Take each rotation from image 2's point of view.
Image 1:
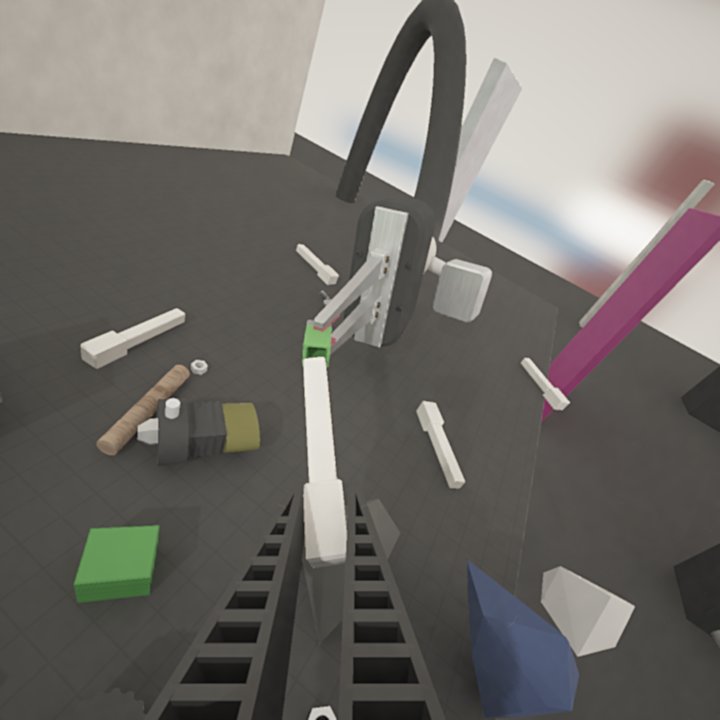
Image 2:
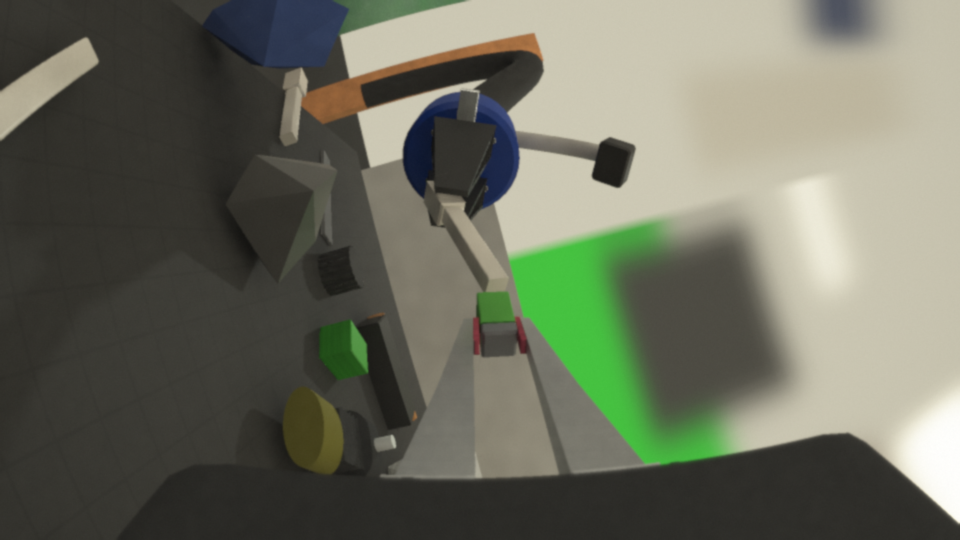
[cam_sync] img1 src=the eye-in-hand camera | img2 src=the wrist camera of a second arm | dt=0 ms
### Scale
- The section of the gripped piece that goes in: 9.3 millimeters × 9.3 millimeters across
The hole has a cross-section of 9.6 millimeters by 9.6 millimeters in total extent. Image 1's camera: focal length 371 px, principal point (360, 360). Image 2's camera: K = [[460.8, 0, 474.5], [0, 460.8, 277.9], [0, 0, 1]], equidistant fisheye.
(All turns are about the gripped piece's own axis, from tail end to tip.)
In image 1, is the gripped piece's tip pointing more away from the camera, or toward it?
away
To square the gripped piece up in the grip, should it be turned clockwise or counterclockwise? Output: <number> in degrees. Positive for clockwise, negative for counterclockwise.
-0.5
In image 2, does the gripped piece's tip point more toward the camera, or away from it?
toward
